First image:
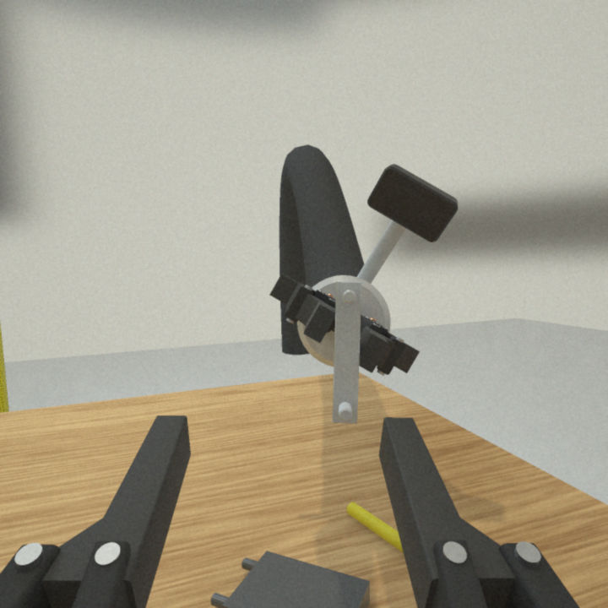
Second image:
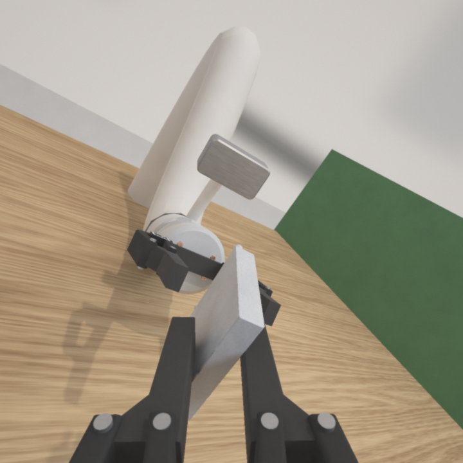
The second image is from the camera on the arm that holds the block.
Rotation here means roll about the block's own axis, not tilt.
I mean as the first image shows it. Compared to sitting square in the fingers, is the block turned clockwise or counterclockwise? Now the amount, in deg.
28 deg counterclockwise
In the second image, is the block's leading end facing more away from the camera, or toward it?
Away
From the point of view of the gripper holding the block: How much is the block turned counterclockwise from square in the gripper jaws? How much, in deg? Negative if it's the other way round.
-28
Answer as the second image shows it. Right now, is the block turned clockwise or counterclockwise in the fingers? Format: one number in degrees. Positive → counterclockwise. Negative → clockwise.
-28
